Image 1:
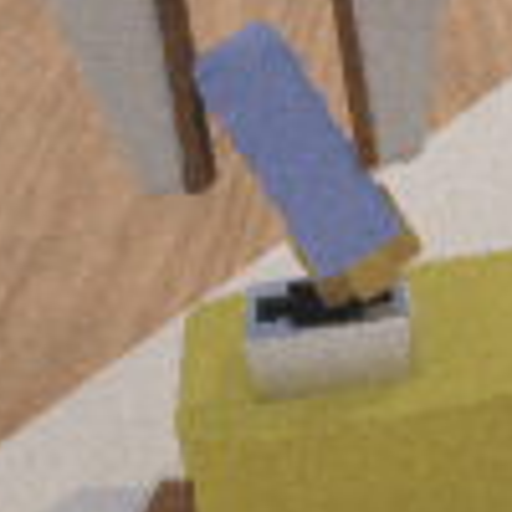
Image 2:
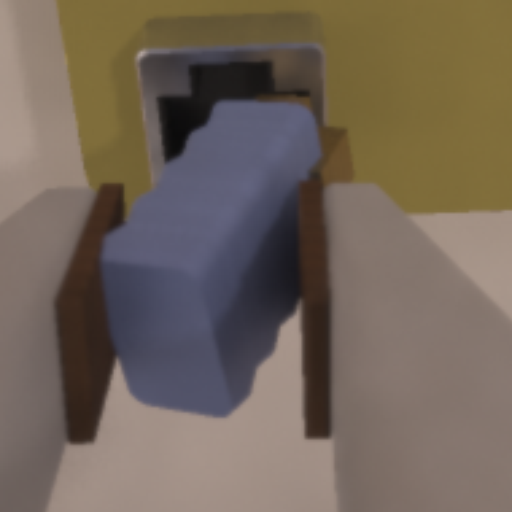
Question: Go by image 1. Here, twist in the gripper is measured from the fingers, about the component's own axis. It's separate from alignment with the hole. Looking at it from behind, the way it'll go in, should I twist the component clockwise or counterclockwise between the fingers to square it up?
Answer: clockwise

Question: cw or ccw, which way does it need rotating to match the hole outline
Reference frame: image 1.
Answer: cw

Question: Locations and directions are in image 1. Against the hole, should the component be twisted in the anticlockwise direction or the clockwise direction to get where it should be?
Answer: clockwise

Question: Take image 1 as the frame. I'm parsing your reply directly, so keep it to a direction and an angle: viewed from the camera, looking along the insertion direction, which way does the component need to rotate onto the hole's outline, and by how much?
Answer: clockwise 8°

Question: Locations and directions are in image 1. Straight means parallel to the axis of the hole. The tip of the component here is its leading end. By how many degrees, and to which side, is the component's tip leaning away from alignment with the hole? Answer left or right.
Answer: 22 degrees, right

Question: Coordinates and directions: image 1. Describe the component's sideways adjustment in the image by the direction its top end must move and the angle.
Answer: Right, 22°

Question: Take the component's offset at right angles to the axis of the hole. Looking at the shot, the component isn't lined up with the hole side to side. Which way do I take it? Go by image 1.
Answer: Left

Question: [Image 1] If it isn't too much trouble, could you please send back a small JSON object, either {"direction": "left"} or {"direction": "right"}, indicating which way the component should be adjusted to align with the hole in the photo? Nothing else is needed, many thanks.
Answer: {"direction": "left"}

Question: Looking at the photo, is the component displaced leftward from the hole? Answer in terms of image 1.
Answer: No
